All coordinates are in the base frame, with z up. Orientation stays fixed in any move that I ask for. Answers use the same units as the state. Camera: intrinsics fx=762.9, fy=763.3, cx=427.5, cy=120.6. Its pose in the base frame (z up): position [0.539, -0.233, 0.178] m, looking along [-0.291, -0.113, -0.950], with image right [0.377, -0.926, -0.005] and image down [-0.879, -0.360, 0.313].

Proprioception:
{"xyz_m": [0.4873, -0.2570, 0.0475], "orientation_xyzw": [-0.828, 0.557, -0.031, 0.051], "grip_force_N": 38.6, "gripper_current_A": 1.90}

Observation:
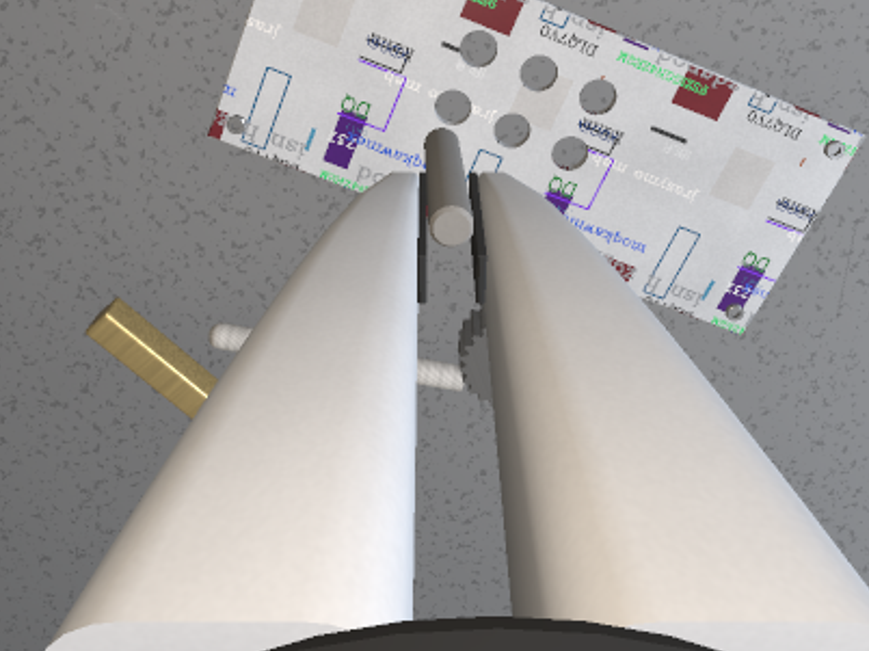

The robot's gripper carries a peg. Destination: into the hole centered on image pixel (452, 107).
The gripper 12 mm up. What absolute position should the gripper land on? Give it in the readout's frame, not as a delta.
[0.4873, -0.2570, 0.0595]
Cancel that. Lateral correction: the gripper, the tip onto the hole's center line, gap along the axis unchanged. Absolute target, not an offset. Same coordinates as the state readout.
[0.4933, -0.2574, 0.0475]
